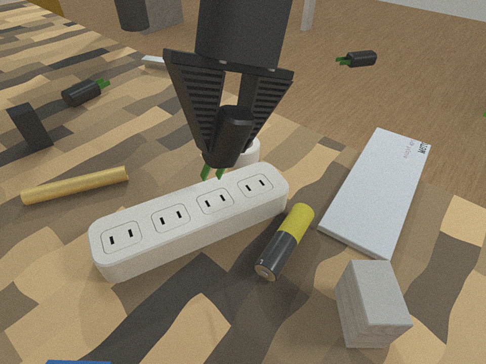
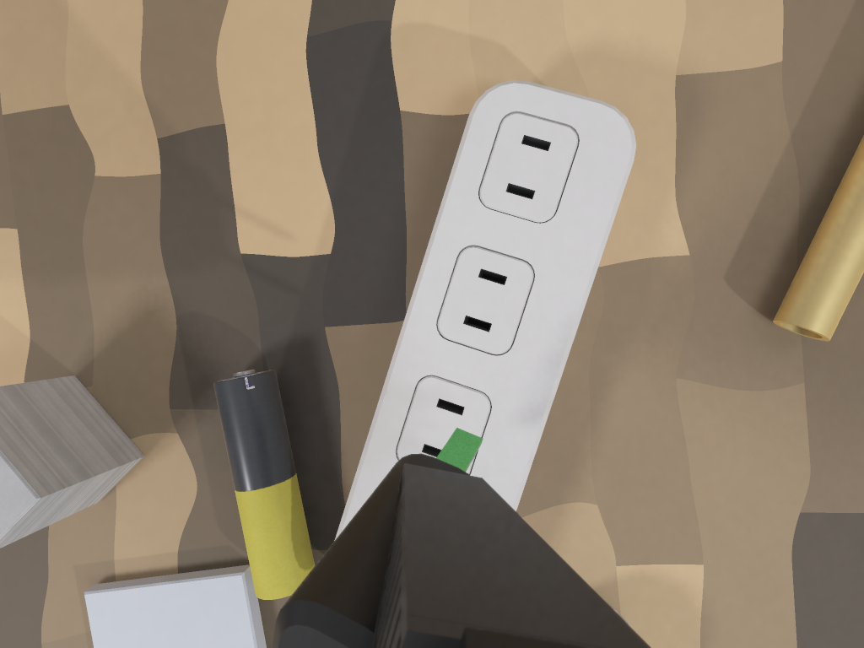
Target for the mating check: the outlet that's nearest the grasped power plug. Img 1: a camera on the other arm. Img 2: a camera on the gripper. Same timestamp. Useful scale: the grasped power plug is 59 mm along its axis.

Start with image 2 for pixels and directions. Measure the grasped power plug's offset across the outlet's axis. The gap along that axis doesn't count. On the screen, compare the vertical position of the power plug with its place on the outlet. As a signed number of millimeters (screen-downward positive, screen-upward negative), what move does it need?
-2 mm
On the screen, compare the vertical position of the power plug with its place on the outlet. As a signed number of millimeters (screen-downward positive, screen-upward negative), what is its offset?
+2 mm
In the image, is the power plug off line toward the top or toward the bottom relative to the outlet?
Toward the bottom
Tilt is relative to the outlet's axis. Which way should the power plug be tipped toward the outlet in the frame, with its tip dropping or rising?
dropping
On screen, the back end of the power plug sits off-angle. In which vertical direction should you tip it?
Up
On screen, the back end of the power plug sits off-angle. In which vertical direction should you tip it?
Up
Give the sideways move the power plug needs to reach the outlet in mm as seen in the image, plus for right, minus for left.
-6 mm
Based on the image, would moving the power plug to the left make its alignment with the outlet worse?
No
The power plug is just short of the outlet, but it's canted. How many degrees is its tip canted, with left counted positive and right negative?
-14°
